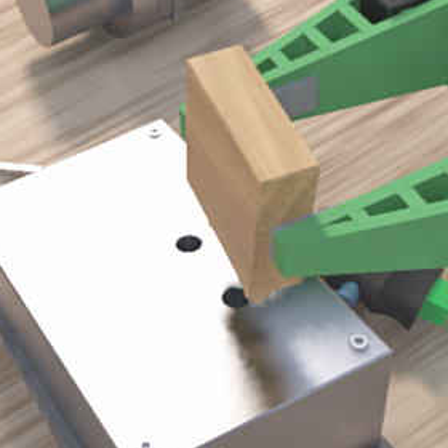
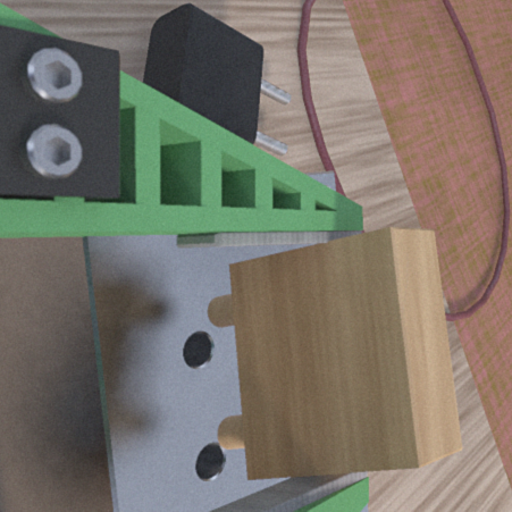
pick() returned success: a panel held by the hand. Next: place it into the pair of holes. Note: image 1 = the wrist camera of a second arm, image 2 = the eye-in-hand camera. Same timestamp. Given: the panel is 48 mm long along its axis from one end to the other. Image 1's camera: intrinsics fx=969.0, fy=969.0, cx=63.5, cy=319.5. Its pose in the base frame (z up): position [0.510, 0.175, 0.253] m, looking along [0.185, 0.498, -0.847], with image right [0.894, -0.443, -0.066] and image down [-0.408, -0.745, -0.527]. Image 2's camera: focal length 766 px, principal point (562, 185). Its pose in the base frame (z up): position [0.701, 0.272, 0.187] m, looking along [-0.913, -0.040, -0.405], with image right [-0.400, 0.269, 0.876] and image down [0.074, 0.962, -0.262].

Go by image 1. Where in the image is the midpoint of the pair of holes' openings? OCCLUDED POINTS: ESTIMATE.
(211, 269)

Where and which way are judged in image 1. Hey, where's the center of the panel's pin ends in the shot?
(237, 257)

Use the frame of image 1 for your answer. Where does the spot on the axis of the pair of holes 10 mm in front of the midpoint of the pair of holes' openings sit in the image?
(210, 240)

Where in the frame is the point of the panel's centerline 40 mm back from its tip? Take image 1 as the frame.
(247, 136)

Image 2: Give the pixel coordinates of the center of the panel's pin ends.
(223, 371)

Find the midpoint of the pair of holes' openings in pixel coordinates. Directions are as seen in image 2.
(205, 405)

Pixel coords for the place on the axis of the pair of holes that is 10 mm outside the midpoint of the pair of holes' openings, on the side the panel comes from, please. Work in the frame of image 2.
(242, 408)

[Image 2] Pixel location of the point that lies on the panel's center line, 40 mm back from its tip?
(391, 345)

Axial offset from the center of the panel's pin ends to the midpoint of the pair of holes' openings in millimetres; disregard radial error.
9 mm

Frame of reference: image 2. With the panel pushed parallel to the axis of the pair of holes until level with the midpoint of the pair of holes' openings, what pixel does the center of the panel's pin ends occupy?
(188, 370)

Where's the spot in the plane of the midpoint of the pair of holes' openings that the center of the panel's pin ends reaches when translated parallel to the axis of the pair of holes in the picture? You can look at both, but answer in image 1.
(238, 284)

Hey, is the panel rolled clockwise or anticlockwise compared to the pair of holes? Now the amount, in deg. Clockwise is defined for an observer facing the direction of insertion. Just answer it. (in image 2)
clockwise, 9°

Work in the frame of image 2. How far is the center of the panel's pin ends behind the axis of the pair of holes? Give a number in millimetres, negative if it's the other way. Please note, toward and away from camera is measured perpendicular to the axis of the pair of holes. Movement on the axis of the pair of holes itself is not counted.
-5

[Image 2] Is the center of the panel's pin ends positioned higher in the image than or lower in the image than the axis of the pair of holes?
higher

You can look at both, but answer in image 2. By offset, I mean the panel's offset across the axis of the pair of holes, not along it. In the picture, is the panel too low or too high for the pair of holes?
It's too high in the picture.

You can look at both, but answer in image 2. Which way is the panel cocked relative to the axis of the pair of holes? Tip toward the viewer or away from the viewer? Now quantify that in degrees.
away, 3°

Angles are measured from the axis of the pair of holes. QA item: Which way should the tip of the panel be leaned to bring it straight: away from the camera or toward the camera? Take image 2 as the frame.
The tip should be leaned 3° toward the camera.

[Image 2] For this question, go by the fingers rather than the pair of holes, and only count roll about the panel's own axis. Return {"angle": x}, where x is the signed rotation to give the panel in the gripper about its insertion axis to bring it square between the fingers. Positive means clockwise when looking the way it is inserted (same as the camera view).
{"angle": -2}

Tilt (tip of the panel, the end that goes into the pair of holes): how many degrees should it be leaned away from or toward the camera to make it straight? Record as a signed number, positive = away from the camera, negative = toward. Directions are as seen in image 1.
-7°

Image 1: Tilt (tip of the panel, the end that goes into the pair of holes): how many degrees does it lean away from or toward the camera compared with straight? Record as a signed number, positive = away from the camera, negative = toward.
7°
